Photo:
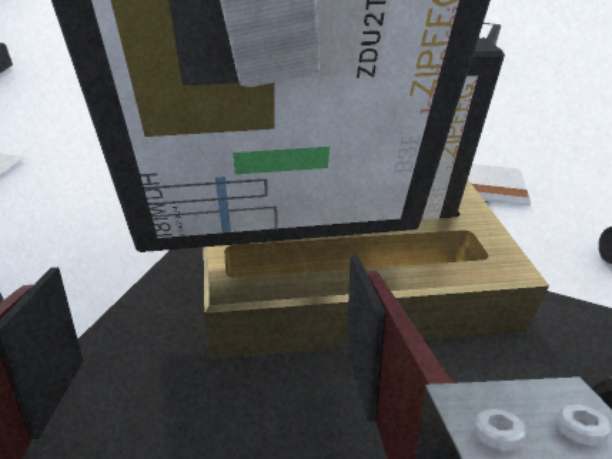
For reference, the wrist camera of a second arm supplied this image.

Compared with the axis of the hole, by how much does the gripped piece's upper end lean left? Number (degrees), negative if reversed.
-1
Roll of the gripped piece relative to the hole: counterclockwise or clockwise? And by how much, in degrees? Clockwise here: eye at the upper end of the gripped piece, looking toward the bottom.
0 deg
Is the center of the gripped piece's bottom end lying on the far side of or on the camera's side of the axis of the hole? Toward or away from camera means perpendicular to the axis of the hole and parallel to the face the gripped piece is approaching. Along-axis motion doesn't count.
Camera's side
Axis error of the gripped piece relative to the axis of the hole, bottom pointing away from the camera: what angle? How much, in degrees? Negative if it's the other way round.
9
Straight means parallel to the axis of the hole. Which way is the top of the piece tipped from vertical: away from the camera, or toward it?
toward
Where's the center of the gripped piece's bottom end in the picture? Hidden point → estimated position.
(278, 225)
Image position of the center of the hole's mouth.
(356, 252)
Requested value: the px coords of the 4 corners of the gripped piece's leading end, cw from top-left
(141, 221), (404, 201), (415, 229), (139, 252)
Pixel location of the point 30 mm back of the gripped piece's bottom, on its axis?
(278, 112)
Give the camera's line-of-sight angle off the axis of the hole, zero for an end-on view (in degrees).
53 deg
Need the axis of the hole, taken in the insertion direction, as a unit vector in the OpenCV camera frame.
[-0.02, 0.71, 0.70]
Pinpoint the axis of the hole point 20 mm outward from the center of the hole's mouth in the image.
(366, 184)
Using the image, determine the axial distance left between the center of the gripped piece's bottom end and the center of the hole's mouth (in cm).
1.05 cm
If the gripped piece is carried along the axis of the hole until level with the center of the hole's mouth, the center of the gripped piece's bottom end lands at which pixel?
(278, 259)
